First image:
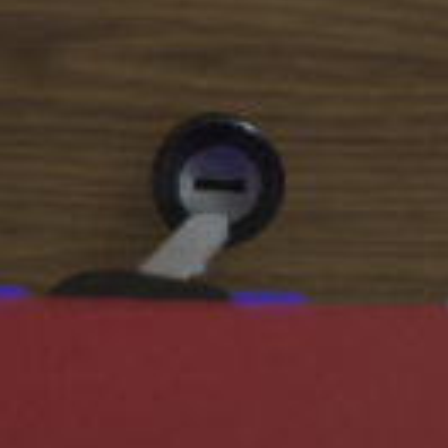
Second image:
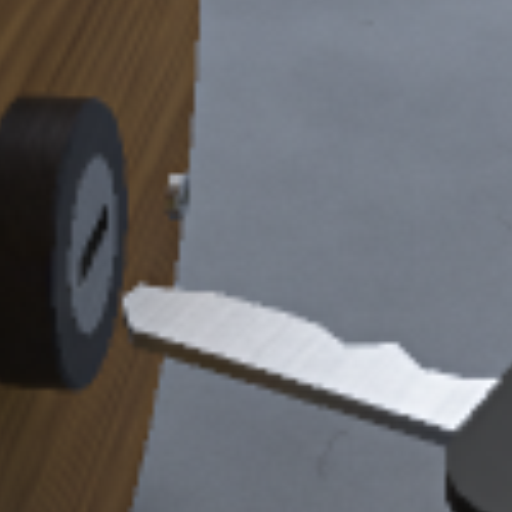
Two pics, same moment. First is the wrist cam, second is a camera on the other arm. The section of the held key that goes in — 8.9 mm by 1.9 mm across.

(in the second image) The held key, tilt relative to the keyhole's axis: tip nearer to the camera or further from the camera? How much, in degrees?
further, 17°
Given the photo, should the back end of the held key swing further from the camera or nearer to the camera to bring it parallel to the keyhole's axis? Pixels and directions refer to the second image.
further
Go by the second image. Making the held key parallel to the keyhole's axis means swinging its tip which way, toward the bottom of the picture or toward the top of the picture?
down
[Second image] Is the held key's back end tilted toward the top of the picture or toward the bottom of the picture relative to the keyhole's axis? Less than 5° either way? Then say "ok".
down
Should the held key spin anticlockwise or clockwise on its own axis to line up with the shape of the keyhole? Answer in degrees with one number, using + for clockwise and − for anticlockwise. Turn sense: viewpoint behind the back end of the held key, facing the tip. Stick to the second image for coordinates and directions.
0
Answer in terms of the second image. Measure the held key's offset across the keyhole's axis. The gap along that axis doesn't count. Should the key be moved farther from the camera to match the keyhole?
No
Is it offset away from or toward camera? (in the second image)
Away
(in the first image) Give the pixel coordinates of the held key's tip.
[219, 219]
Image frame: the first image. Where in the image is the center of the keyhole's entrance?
[219, 185]
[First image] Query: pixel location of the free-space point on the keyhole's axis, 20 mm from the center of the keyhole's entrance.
[231, 221]
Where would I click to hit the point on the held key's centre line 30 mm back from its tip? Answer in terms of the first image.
[168, 278]
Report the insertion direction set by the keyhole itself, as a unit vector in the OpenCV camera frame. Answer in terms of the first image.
[-0.02, -0.34, 0.94]
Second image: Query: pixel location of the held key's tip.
[131, 301]
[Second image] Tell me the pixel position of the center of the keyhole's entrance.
[92, 245]
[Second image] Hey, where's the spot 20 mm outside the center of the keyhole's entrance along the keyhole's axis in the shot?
[332, 261]
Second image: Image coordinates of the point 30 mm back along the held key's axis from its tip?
[451, 401]
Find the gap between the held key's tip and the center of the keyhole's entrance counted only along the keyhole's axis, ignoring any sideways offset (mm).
3 mm
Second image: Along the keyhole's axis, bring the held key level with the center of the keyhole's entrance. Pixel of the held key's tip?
[98, 299]
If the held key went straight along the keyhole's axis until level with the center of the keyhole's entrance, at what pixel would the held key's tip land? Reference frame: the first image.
[218, 214]
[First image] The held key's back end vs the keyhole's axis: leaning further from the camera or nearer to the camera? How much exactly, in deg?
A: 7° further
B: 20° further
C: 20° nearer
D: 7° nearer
D
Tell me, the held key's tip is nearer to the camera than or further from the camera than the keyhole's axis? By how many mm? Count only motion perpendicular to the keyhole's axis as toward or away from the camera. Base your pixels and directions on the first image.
further, 5 mm
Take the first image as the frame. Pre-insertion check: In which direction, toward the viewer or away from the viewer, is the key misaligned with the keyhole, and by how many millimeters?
Away from the viewer, 5 mm
